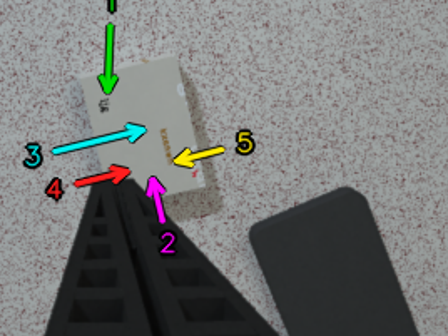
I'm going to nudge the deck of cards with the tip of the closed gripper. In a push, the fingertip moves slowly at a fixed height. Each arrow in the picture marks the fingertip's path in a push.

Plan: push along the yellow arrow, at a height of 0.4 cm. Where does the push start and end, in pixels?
From [222, 149] to [176, 161]

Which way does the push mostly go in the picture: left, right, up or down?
left

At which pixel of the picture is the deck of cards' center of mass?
[141, 129]

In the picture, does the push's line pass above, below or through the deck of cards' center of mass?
Below it

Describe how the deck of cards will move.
It slides, and turns clockwise by about 15° (seen from above).
